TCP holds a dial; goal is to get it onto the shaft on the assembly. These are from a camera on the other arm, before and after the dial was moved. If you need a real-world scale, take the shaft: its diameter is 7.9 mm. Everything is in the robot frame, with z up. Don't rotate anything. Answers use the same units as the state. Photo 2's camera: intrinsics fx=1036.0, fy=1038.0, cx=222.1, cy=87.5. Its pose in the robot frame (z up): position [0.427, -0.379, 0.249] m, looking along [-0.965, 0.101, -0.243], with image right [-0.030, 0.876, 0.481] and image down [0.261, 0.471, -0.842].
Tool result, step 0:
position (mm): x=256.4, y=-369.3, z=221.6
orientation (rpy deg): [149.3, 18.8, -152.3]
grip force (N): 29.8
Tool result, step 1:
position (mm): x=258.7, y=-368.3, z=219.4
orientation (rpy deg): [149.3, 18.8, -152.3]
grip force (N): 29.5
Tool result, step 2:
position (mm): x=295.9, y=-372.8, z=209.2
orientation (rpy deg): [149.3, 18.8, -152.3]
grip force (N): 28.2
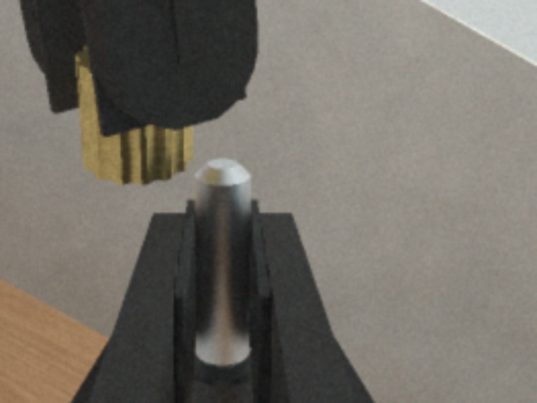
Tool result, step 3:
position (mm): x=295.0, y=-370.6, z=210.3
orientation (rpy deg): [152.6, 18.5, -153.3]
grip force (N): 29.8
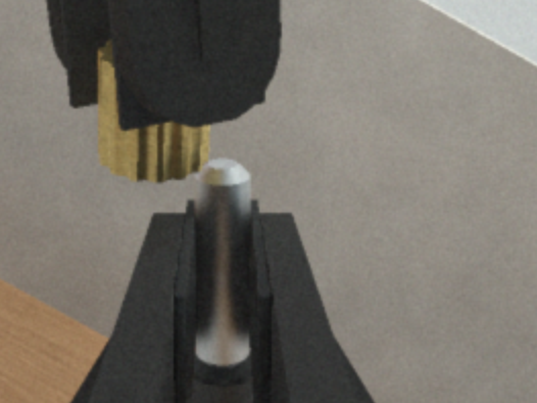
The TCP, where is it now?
x=295.0, y=-370.6, z=210.3
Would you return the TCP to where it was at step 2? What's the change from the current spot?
x=0.9, y=-2.2, z=-1.1
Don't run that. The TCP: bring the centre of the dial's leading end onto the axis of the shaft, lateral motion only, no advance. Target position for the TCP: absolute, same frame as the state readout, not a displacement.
x=289.0, y=-362.5, z=214.7
